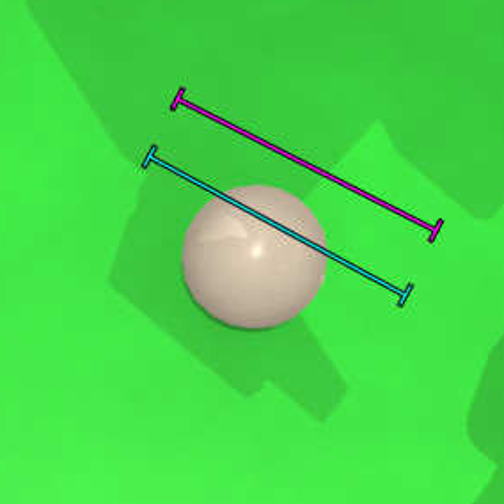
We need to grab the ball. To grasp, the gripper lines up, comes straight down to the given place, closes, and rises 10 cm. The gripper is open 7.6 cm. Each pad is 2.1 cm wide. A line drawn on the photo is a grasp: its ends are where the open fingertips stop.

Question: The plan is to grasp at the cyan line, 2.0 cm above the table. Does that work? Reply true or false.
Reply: true
